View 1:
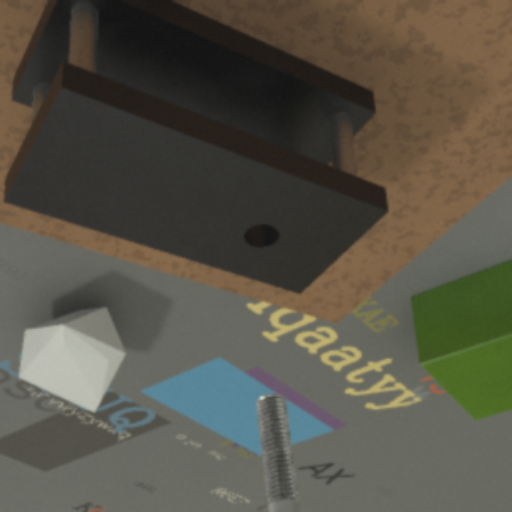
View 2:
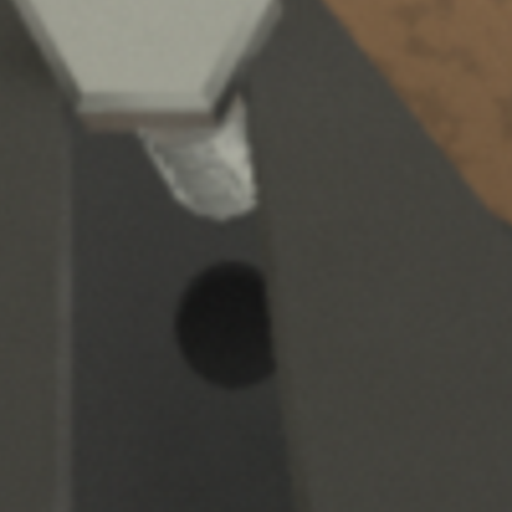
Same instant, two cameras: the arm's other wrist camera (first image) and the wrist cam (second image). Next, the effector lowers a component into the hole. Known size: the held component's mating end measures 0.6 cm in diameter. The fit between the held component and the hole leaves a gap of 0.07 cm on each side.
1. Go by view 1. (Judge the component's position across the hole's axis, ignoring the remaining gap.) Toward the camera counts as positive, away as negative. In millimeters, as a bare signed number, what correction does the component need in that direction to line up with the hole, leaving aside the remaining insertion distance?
4.2
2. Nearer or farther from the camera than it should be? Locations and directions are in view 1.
farther
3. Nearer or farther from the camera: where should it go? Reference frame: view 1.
nearer
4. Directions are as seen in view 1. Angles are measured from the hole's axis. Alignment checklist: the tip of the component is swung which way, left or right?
left
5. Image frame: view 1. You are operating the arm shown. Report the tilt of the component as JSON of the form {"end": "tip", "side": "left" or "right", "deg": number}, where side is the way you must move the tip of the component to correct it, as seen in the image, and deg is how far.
{"end": "tip", "side": "right", "deg": 3}
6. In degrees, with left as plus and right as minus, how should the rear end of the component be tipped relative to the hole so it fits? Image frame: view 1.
+3°
